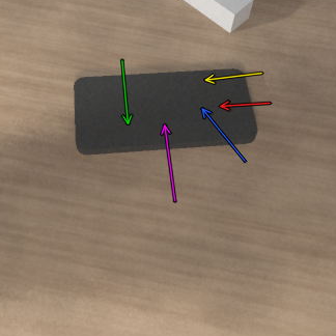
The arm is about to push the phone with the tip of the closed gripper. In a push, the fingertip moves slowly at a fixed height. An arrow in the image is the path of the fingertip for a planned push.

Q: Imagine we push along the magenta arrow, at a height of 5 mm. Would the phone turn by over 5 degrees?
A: No
